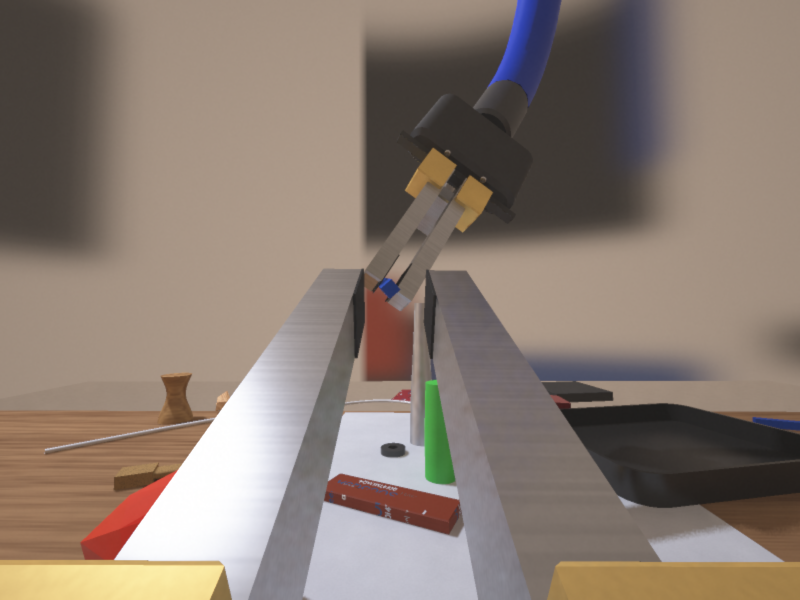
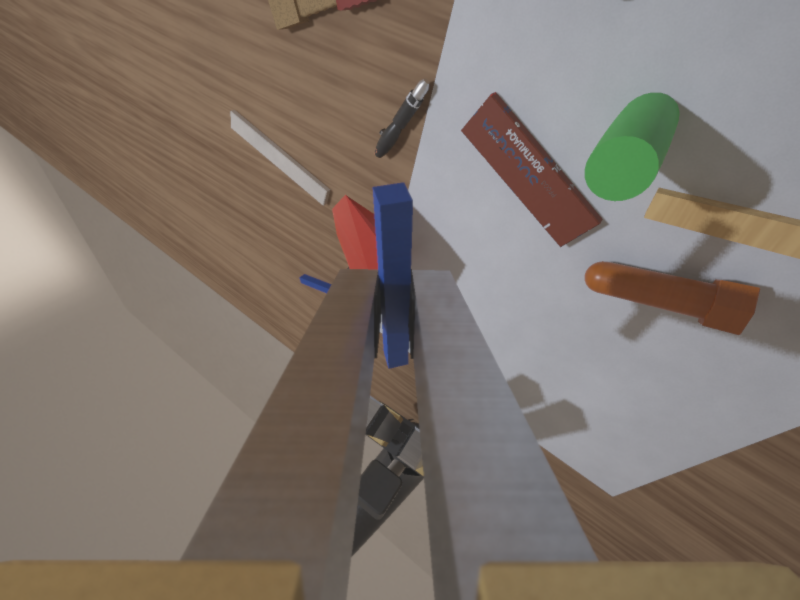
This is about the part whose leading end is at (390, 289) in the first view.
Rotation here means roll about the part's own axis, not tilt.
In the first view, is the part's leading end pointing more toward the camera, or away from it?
toward

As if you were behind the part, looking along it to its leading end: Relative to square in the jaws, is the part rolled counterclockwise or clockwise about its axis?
counterclockwise

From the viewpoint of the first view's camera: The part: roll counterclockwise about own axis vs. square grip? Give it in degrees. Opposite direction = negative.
-15
